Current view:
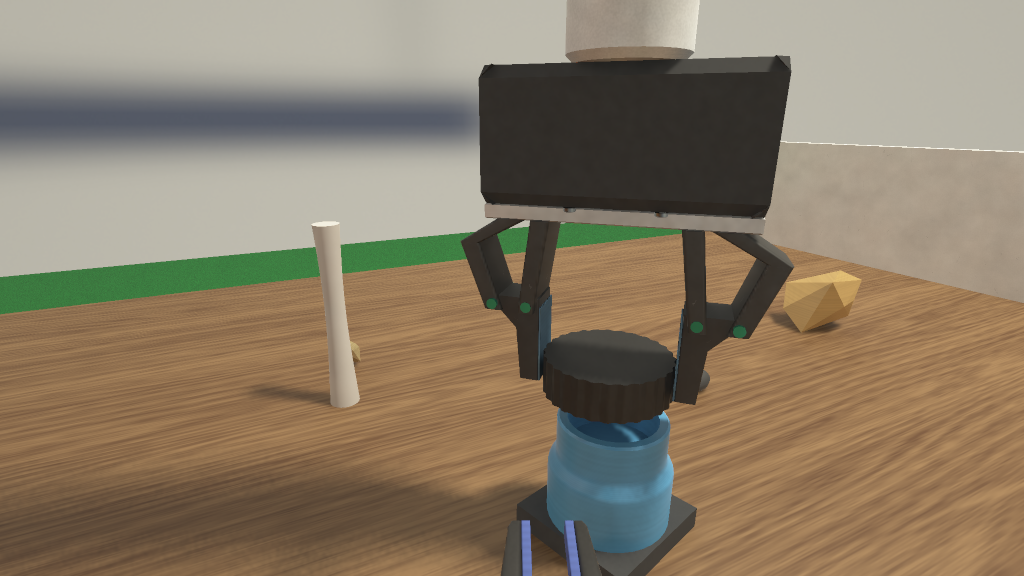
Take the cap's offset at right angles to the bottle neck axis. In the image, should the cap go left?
No
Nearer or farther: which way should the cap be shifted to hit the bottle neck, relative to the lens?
Farther
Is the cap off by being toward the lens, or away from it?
Toward the lens, 1.9 mm.
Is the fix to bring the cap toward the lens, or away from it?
Away from the lens, 1.9 mm.
